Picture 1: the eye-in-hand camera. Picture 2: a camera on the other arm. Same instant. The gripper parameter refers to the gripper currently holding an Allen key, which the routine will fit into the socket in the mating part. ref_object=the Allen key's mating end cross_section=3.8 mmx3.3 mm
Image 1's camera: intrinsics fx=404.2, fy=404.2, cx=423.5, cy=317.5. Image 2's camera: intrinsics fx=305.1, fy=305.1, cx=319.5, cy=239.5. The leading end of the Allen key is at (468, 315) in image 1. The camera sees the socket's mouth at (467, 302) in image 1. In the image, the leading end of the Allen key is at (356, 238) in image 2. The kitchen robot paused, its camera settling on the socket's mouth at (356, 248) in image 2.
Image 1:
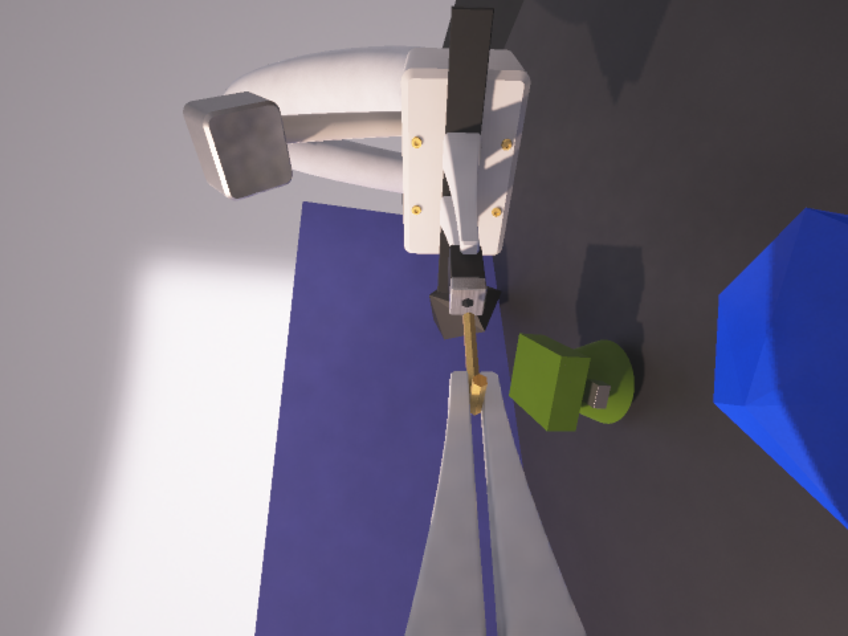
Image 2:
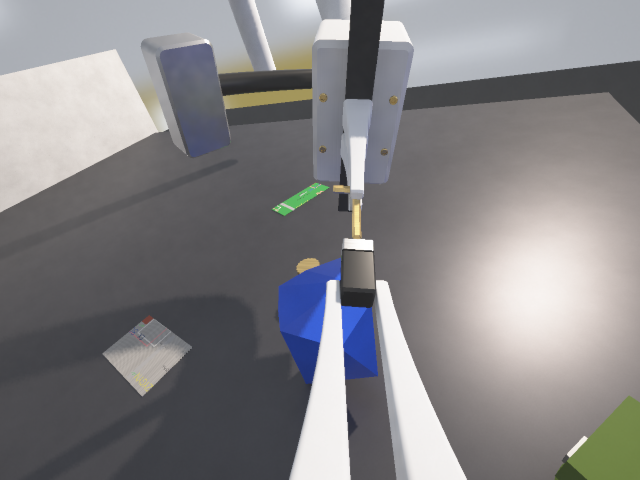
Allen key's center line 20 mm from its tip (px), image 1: (472, 367)
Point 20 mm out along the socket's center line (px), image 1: (471, 351)
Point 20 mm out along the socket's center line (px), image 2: (356, 215)
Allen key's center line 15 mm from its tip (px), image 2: (356, 213)
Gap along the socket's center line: 0.006 m
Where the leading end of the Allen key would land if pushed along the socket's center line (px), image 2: (356, 248)
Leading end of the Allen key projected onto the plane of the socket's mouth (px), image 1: (467, 302)
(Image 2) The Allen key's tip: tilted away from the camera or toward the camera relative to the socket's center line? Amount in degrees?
0°
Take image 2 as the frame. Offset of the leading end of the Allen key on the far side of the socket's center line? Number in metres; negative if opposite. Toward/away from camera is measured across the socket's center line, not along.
0.000
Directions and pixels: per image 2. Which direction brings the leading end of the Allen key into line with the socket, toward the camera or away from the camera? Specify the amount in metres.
0.000 m
